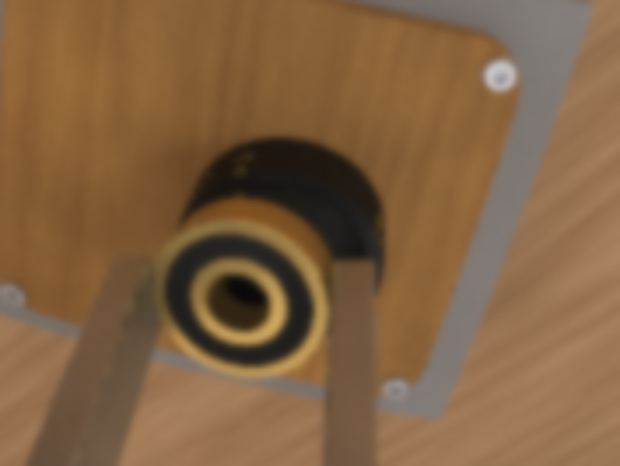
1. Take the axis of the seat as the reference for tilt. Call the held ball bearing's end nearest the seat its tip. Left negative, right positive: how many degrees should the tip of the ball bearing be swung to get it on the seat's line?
-7°

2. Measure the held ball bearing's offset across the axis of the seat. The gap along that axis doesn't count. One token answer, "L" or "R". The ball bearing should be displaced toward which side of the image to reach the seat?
R

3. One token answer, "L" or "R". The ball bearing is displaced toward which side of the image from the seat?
L

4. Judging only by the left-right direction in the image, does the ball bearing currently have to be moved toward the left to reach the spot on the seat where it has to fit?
No

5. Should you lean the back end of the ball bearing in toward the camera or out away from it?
away

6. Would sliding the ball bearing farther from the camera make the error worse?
No

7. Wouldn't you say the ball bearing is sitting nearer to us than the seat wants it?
Yes
